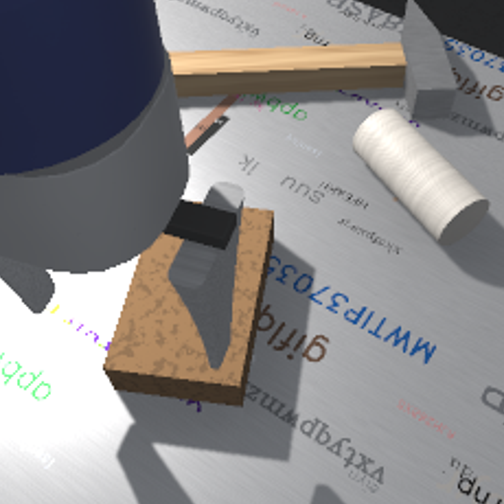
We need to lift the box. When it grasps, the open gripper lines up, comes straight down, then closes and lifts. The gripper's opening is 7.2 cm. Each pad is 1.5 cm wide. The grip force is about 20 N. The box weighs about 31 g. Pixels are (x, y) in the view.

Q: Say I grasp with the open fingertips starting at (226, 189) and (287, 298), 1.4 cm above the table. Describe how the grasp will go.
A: It slips out as the fingers close.
